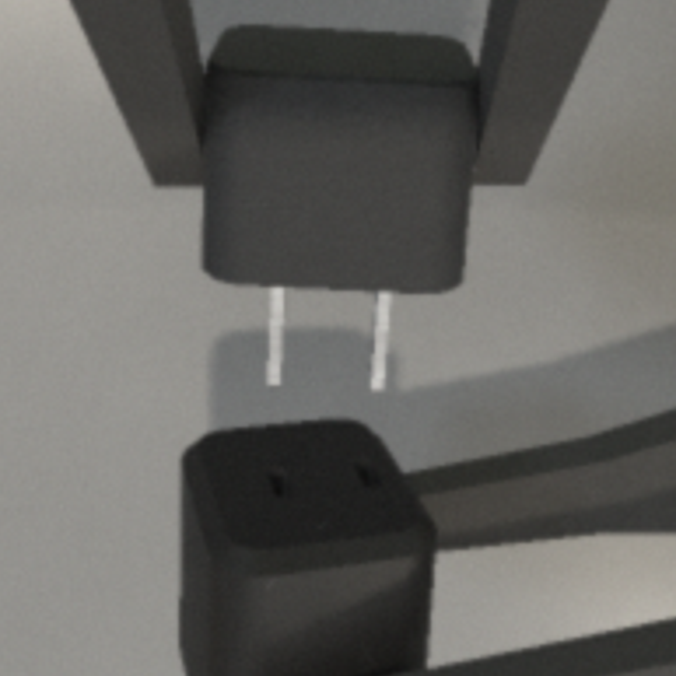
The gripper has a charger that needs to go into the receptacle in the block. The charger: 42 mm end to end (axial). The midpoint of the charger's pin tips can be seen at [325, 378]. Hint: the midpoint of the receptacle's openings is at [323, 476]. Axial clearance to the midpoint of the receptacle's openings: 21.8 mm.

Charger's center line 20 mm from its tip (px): [334, 229]
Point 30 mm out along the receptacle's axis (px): [333, 277]
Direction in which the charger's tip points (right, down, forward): [-0.06, 0.96, 0.29]
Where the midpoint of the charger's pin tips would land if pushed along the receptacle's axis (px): [318, 532]

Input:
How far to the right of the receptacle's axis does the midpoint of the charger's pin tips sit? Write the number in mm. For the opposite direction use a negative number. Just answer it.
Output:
-0.3

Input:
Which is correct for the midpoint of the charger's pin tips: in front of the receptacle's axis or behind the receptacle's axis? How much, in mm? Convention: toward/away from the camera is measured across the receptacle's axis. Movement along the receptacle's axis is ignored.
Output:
13.8 mm in front

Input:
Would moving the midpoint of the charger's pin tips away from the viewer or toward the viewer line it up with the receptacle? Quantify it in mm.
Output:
13.8 mm away

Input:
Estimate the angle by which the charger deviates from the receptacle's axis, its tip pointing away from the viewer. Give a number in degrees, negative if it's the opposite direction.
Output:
2

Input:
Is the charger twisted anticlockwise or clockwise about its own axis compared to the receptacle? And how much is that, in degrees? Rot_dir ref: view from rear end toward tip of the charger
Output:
16° clockwise

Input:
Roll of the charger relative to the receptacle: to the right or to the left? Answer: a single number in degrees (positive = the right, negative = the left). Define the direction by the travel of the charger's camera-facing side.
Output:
-16
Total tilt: 2°
